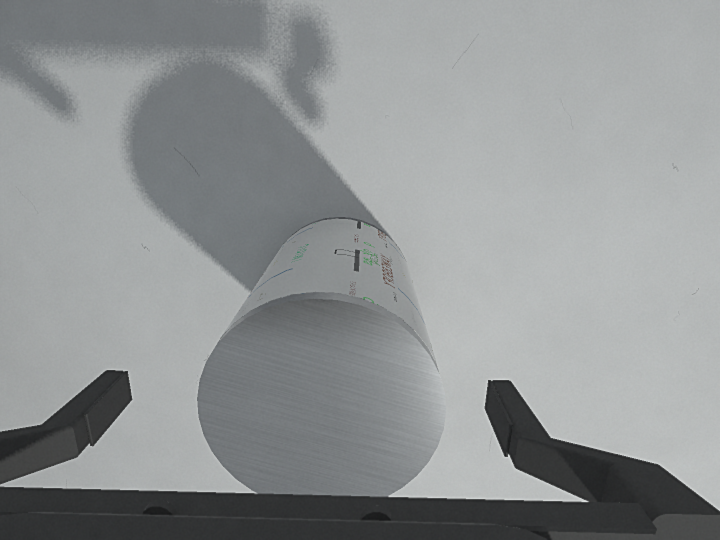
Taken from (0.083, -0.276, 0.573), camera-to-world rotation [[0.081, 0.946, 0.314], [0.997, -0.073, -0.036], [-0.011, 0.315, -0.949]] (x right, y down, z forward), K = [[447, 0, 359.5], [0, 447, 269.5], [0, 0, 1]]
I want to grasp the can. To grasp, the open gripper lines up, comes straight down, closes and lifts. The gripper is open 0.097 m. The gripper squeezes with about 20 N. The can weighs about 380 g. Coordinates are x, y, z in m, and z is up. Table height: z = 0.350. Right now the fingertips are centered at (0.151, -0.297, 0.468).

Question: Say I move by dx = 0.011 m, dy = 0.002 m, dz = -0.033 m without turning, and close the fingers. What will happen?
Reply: It's held firmly, and lifts cleanly.

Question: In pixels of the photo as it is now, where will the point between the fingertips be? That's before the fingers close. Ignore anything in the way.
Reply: (327, 362)

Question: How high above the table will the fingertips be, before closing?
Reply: 0.084 m
